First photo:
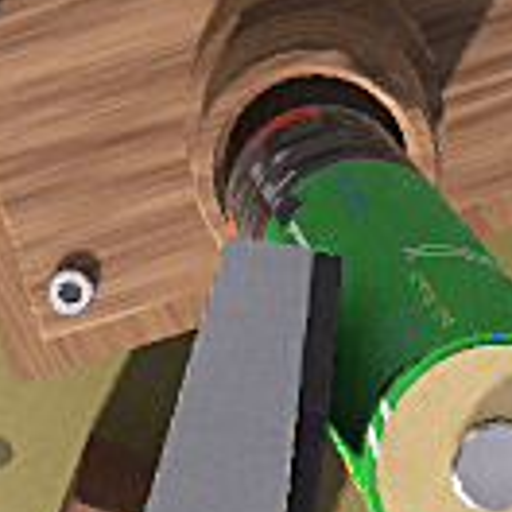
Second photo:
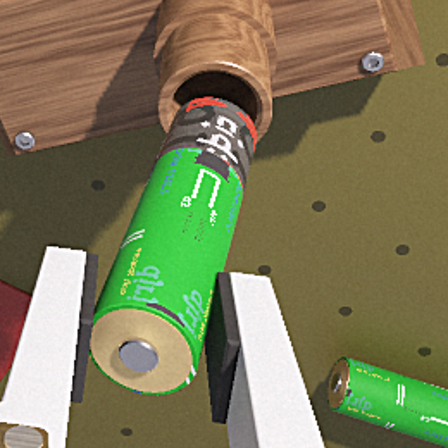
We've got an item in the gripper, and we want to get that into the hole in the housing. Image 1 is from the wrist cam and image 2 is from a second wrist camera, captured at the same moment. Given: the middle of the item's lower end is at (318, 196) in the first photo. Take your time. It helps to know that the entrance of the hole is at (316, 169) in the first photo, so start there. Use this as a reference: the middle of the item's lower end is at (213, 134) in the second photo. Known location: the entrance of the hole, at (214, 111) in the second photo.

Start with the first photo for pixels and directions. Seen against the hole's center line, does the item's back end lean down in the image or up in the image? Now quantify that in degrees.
Down, 2°
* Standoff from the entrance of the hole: 0.009 m
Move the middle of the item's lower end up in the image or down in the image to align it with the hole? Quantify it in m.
0.000 m
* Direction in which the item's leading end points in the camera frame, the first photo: [-0.17, -0.06, 0.98]
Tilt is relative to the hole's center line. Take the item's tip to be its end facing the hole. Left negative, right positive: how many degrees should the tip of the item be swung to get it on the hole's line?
10°
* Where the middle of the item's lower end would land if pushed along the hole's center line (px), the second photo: (213, 110)
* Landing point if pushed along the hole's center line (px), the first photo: (317, 172)
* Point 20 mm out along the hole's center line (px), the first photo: (319, 222)
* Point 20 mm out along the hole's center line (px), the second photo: (214, 164)
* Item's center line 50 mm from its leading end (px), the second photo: (161, 288)
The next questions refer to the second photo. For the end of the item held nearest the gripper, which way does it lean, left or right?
left
